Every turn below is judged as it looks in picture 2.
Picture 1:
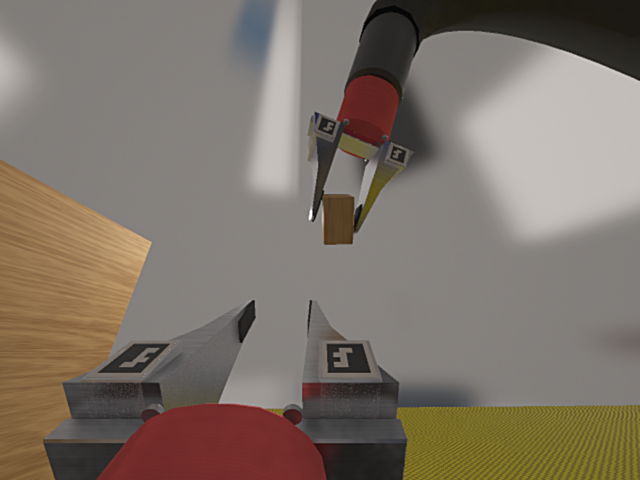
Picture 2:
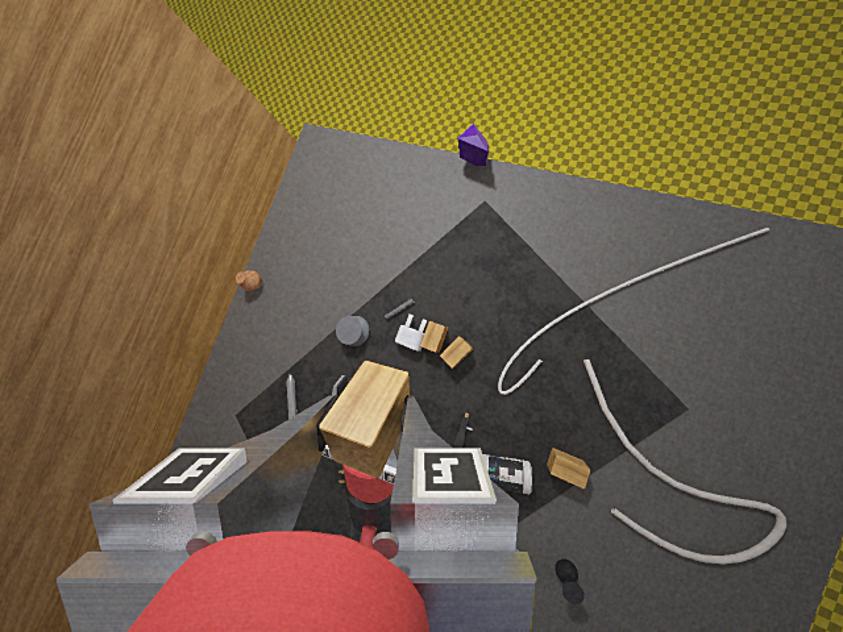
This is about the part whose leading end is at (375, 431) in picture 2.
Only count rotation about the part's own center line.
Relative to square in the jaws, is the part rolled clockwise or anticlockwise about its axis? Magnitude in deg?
clockwise, 20°
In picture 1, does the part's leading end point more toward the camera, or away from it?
toward
